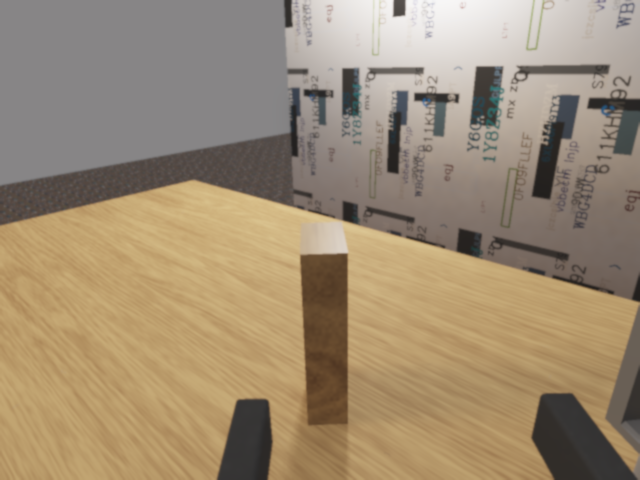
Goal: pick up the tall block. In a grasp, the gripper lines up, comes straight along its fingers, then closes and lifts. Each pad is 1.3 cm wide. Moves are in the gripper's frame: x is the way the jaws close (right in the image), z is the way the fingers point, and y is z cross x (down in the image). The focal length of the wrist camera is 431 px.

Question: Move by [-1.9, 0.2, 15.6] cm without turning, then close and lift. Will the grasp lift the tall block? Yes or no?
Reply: Yes
